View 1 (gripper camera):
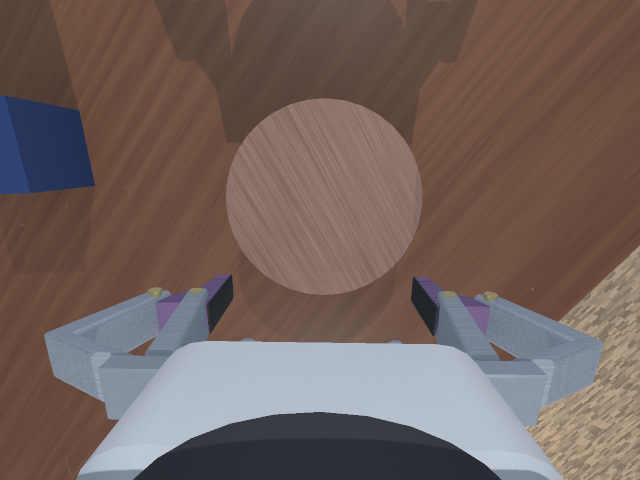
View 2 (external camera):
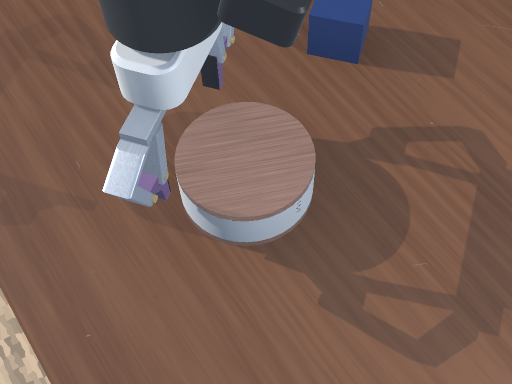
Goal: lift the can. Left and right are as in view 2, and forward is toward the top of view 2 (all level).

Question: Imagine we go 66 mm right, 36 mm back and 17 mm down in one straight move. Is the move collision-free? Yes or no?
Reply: No
